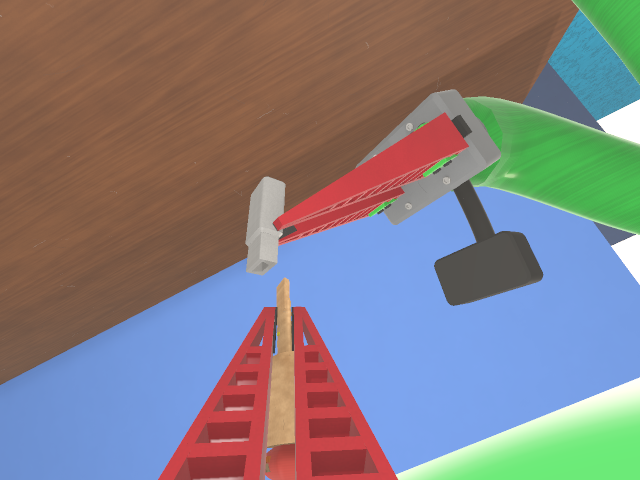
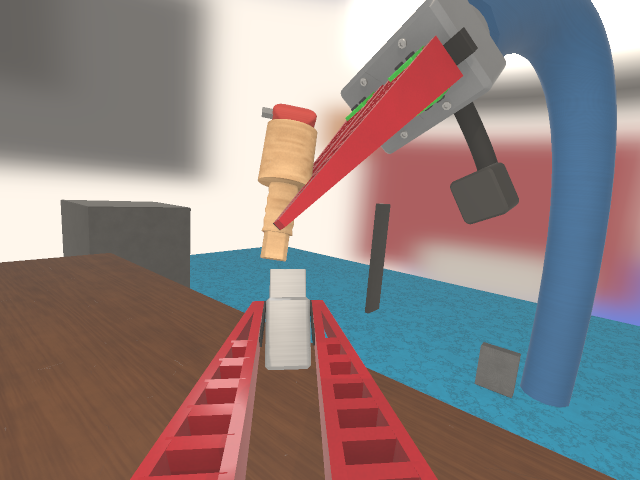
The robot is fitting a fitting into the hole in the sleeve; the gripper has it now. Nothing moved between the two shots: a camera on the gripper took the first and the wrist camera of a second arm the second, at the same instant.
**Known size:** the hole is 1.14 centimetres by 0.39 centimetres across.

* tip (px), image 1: (283, 282)
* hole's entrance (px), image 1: (261, 267)
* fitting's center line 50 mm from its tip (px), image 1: (285, 407)
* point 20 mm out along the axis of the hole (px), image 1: (257, 315)
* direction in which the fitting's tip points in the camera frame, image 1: [-0.08, -0.83, 0.55]
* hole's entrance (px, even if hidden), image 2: (288, 270)
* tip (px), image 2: (273, 258)
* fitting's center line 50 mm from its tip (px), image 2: (289, 150)
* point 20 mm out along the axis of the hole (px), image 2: (287, 228)
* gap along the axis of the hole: 2.3 mm
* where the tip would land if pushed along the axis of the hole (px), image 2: (273, 264)
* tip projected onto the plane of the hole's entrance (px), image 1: (283, 278)
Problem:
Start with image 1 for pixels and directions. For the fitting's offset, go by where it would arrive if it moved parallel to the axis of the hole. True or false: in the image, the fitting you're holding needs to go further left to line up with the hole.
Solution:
True
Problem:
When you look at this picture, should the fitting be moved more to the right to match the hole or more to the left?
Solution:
left
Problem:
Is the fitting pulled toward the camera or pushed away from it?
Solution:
pushed
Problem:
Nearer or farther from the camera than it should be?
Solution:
farther
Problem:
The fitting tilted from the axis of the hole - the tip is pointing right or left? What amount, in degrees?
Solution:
left, 3 degrees
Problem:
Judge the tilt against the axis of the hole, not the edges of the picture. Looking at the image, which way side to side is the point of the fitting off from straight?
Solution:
Left
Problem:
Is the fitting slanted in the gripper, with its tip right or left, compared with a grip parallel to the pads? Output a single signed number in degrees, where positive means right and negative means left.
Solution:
-2
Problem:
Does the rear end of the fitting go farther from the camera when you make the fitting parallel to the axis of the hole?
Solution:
yes
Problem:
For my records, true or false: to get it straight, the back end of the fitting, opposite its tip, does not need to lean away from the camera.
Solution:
False
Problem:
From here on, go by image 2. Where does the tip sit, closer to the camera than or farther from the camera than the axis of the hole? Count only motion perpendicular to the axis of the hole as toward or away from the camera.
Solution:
closer
